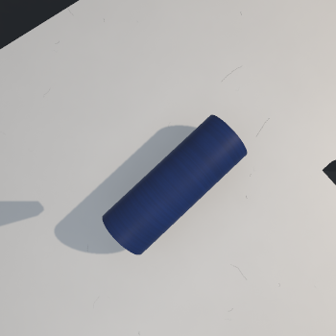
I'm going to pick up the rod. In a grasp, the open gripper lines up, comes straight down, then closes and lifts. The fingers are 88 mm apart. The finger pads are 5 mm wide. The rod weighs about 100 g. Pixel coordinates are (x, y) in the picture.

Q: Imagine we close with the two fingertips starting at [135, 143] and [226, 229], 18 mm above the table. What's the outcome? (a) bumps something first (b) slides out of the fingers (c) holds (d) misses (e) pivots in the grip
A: c
